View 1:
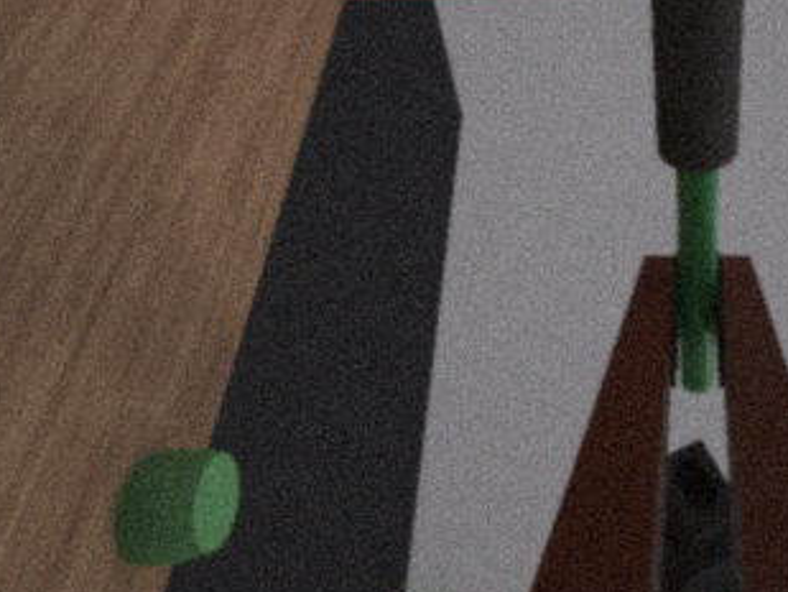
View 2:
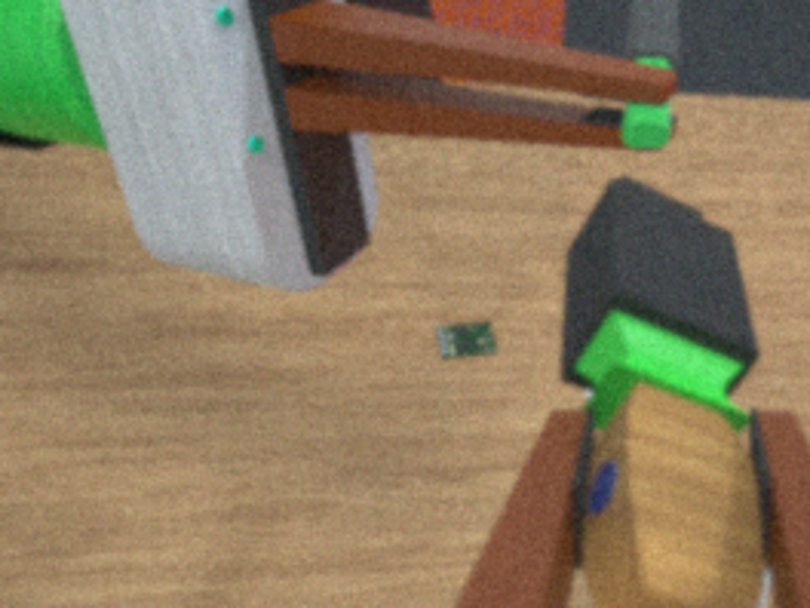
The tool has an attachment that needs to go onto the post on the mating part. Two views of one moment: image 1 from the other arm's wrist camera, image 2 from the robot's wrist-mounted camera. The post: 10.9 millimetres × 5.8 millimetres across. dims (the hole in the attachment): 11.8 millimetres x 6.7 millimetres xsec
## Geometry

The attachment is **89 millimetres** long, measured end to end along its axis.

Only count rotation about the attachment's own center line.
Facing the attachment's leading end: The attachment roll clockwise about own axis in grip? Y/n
no
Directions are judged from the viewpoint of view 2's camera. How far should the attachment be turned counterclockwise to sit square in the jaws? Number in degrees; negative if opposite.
30
